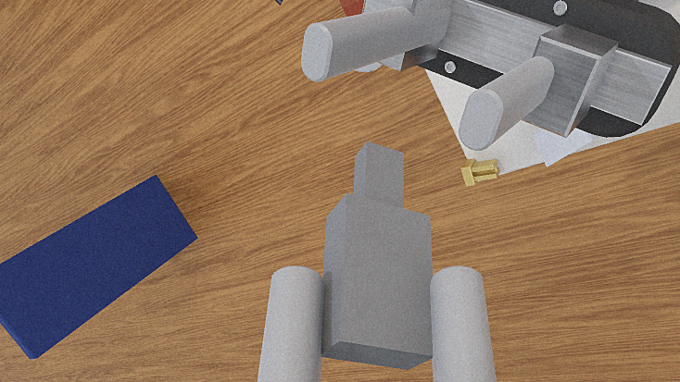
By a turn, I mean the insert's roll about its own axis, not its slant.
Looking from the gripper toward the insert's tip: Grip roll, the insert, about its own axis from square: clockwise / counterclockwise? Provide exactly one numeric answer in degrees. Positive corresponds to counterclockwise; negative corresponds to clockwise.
-27
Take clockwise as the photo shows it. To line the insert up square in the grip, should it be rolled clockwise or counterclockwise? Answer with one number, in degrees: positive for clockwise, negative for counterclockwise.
-27
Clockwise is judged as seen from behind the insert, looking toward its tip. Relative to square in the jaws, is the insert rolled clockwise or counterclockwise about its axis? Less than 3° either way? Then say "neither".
clockwise
